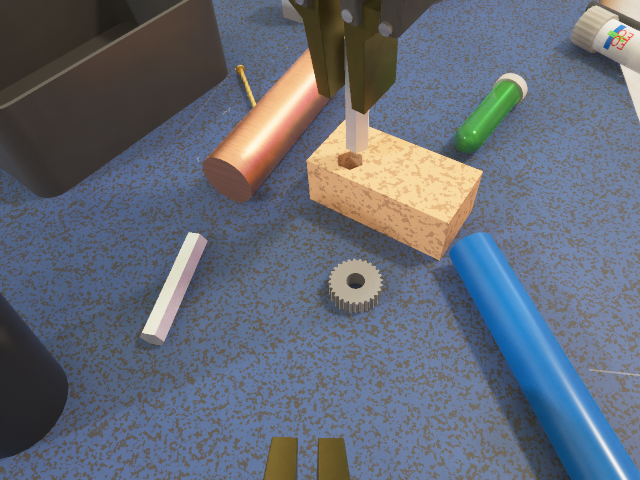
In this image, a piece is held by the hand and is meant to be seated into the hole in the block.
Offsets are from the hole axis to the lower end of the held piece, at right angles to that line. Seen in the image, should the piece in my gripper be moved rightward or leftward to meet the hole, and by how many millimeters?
Leftward, 3 mm

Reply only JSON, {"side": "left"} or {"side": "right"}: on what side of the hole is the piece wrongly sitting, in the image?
{"side": "right"}

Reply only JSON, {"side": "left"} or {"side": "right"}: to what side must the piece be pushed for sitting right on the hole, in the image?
{"side": "left"}
